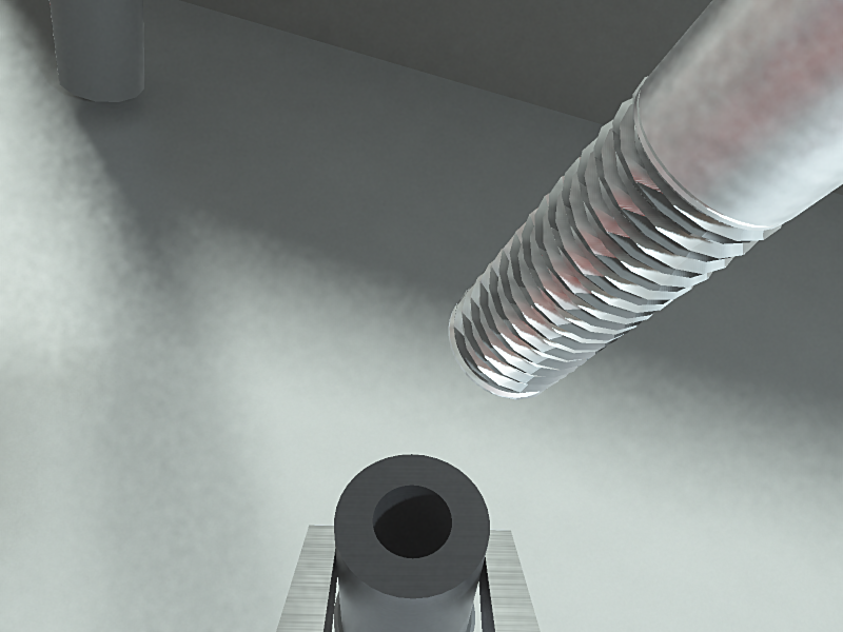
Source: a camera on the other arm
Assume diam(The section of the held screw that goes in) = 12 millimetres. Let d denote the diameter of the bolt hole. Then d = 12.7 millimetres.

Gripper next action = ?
Tilt the held screw's tail end 19° left and 16° farther from the camera, pivoting on its tip. Move the held screw 0.79 cm left and 0.84 cm farther from the camera. Then push it straight in.
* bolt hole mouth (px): [412, 520]
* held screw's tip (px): [503, 342]
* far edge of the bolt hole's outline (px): [418, 485]
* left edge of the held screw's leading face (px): [447, 325]
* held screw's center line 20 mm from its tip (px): [629, 227]
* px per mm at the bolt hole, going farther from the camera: 5.8
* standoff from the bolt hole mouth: 5.10 cm
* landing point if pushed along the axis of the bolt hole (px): [456, 579]
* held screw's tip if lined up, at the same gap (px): [432, 276]
